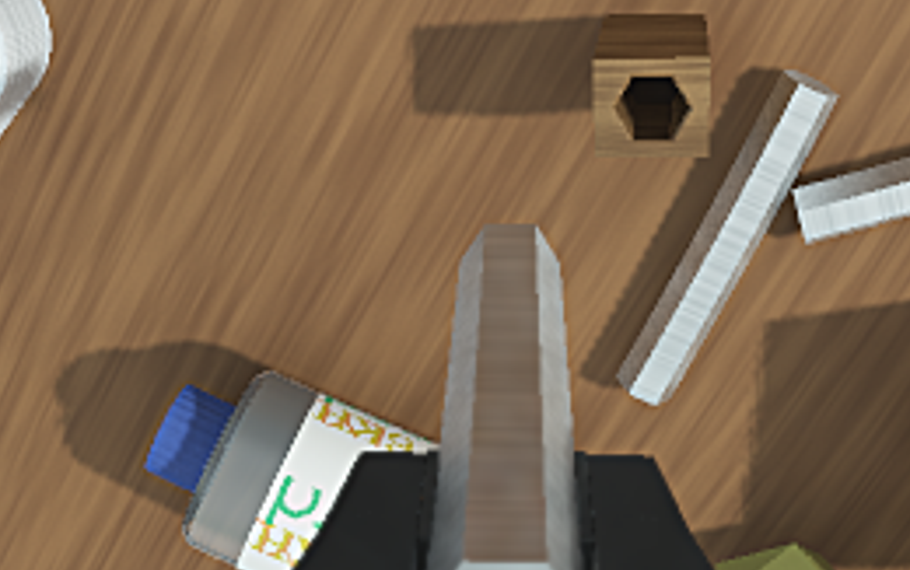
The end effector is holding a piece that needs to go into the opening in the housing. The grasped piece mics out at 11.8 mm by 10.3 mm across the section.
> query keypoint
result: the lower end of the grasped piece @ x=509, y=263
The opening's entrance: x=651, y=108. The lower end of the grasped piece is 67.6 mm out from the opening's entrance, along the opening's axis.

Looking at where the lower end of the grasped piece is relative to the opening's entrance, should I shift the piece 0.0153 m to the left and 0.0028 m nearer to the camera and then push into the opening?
Not yet. That move goes the wrong way. Tilt the piece's tail end 6.3° to the left, pivoting on its tip. Shift the piece 0.0153 m to the right and 0.0028 m nearer to the camera. Then guide it straight in.

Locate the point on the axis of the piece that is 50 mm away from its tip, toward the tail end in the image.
x=506, y=475

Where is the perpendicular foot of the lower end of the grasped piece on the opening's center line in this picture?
x=640, y=264

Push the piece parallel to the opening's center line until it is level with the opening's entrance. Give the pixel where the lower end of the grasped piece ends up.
x=558, y=108

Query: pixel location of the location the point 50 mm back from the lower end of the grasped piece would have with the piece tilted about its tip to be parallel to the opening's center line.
x=440, y=476
